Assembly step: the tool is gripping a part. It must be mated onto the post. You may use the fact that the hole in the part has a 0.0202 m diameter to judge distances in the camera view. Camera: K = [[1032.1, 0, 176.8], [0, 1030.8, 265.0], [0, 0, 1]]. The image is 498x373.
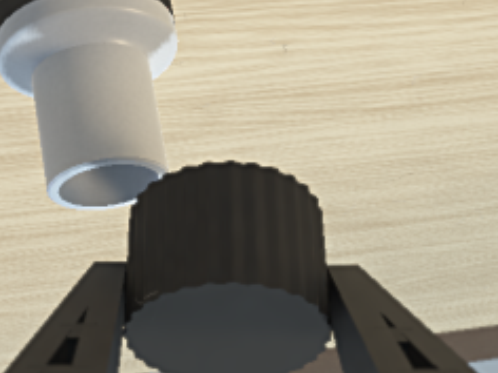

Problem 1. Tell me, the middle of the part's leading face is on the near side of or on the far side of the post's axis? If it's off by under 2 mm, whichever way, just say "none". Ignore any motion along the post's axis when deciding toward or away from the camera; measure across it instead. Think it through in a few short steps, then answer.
Leading end at [225, 221], post at [109, 186]
Gap along the axis ≈ 12.9 mm
Pushed straight on, it lands at [208, 135]
Its miss has a component of 32.9 px to the near side
Scale that way ≈ 2.83 px/mm
Offset = 32.9 / 2.83 = 11.6 mm
Final answer: Near side

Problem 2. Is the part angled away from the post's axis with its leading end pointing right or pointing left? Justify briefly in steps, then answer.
Leading end at [225, 221]
10 mm back along its center line: [226, 283]
If it were straight, that would be at [239, 290]
The difference has a component of 11.9 px left
At about 7.64 px/mm, that's 11.9 / 7.64 = 1.6 mm
Its tail end leans asin(1.6 / 10) = 9° that way, so its leading end points right
Final answer: Right

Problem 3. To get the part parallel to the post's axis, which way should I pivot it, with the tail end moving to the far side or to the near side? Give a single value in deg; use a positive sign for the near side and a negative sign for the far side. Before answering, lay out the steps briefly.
If it were straight, the part would be seen about 70° from end-on
It's seen about 54° from end-on
Its tail end leans 70 - 54 = 16° to the near side, so its leading end points to the far side
Final answer: -16

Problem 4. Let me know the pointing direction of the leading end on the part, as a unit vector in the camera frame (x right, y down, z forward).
[0.01, -0.84, 0.55]

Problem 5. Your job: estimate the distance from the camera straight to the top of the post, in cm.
15.5 cm

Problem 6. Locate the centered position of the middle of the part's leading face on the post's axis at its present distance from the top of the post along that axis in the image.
[121, 267]
